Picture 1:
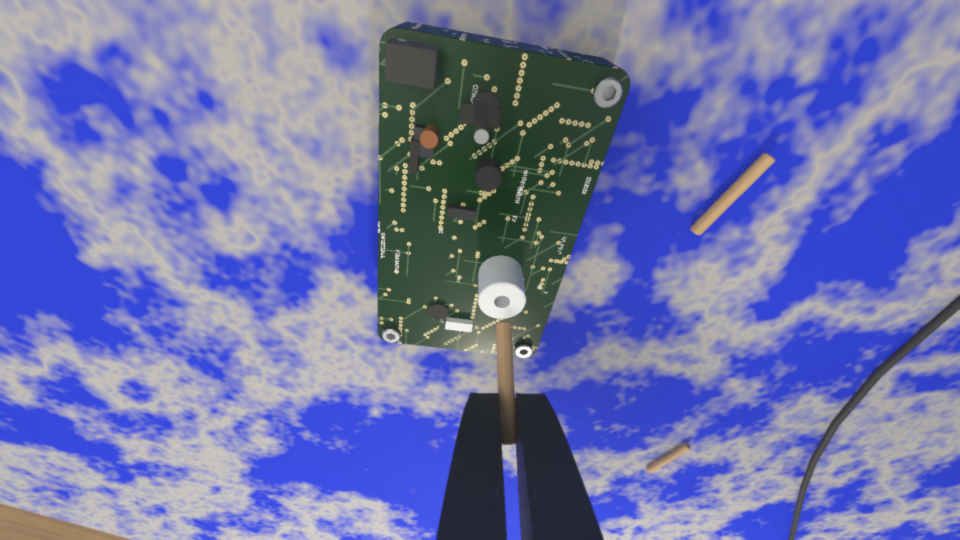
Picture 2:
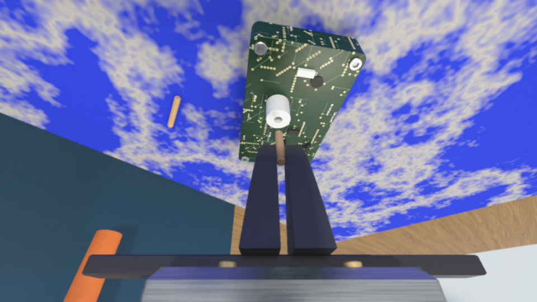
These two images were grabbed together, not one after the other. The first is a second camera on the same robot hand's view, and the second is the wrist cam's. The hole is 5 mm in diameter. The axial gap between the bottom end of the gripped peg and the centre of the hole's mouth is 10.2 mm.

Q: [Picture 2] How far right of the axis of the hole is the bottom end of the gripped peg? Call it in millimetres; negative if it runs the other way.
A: -0.1
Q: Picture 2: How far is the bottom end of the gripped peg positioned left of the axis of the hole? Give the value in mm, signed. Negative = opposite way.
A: 0.1
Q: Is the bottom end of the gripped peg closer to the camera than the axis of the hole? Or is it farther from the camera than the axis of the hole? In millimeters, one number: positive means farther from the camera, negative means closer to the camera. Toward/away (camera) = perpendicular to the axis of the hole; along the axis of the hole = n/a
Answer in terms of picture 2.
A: 0.7
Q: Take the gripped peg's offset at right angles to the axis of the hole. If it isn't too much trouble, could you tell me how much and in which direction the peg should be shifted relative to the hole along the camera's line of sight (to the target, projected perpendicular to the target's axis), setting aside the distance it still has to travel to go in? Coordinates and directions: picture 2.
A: 0.7 mm toward the camera
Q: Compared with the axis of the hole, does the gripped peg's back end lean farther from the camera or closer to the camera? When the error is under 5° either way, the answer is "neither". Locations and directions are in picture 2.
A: closer
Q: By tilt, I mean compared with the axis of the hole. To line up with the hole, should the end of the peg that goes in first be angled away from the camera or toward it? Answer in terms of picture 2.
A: toward
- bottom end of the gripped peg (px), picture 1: [503, 323]
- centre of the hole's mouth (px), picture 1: [502, 301]
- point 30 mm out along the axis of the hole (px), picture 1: [506, 383]
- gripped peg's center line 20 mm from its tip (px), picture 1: [506, 396]
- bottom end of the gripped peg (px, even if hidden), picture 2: [278, 133]
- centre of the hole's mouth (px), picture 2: [278, 119]
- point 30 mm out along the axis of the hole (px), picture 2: [280, 161]
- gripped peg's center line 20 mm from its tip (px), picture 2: [280, 150]
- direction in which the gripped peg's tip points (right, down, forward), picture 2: [0.01, -0.48, 0.88]
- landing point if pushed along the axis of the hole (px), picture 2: [278, 120]
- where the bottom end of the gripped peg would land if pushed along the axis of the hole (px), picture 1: [502, 300]
